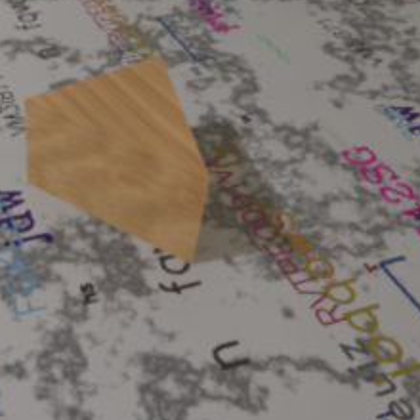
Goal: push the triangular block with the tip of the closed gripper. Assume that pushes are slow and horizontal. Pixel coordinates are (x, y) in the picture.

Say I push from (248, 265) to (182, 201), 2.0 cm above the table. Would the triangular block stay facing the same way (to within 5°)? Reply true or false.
true
